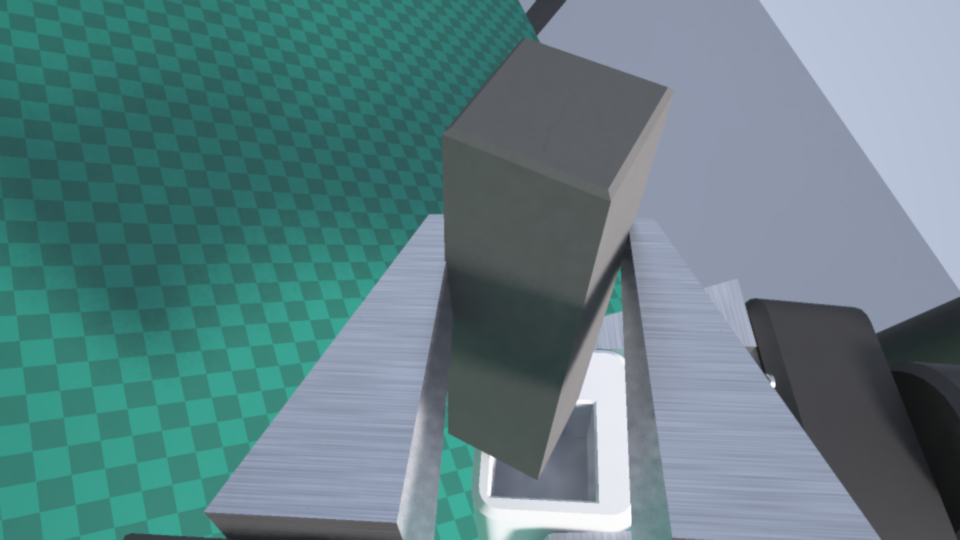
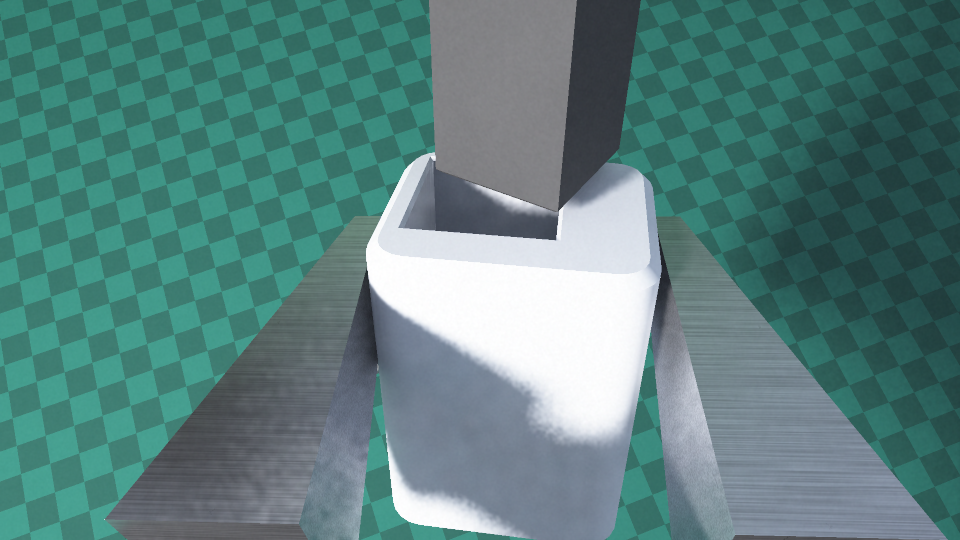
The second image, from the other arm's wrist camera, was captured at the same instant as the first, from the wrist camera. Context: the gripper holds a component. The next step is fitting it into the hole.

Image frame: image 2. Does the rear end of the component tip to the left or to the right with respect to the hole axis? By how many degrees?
0°
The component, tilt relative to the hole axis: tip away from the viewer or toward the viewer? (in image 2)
Away
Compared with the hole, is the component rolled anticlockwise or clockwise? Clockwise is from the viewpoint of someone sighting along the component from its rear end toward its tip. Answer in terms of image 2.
Clockwise
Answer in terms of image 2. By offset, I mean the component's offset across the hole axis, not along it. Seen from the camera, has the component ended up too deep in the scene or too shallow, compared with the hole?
Too deep
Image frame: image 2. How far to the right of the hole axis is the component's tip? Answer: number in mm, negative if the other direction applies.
7.1
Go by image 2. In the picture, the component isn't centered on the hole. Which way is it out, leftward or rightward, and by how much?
Rightward, 7.1 mm
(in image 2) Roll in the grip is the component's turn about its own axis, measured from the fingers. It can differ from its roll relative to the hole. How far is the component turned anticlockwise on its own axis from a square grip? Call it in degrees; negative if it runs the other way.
-24
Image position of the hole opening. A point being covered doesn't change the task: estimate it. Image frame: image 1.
[543, 447]
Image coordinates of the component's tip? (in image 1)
[514, 417]
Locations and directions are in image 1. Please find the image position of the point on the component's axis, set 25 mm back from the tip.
[521, 369]
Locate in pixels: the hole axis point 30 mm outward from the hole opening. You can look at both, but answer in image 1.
[548, 393]
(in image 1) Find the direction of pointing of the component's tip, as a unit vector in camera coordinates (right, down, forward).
[-0.03, 0.59, 0.81]
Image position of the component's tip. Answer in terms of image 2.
[529, 163]
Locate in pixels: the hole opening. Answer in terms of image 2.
[489, 194]
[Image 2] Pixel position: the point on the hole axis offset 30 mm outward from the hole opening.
[490, 22]
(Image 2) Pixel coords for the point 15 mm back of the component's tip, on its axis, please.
[533, 86]
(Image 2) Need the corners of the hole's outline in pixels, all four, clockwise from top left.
[433, 157], [563, 166], [556, 238], [403, 226]
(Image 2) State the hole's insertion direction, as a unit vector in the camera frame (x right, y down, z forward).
[0.00, 0.81, 0.58]
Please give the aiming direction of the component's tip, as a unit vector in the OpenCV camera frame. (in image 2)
[0.00, 0.77, 0.64]
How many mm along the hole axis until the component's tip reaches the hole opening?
2.8 mm
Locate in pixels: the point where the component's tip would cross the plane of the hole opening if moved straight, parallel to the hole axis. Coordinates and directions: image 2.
[528, 176]
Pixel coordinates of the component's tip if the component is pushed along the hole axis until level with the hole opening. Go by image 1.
[514, 421]
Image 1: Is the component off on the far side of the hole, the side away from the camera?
Yes
